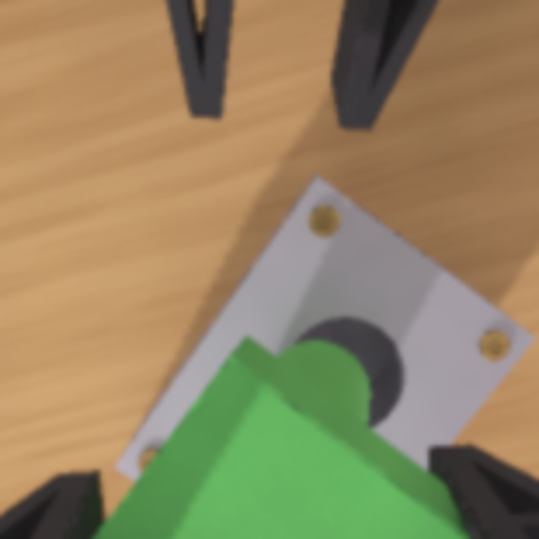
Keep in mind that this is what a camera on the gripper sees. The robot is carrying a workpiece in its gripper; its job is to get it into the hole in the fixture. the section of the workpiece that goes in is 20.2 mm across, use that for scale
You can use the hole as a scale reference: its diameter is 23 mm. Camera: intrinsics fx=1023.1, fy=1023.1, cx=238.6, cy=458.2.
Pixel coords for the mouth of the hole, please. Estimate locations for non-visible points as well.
(344, 377)
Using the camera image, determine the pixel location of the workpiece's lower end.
(315, 392)
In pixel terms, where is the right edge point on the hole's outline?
(405, 378)
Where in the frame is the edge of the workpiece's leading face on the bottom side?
(314, 434)
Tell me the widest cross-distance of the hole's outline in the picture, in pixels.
122 px
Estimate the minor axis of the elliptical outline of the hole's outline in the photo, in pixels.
118 px
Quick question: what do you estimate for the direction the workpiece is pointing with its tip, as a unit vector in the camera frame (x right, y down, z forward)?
[0.14, -0.27, 0.95]
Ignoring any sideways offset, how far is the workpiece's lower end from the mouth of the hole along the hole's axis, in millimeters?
Hard to tell from nearly end-on: probably 0 to 5 mm. A side view would settle it.
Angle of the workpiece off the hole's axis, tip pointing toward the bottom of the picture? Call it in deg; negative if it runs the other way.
1.0
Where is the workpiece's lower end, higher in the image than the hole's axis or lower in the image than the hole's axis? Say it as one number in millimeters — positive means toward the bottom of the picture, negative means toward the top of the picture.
2.4
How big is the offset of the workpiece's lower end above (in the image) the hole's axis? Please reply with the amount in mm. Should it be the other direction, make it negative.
-2.4
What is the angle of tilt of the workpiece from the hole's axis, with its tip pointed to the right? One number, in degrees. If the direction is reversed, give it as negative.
4.8
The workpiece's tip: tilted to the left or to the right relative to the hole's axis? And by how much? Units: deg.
right, 4.8°
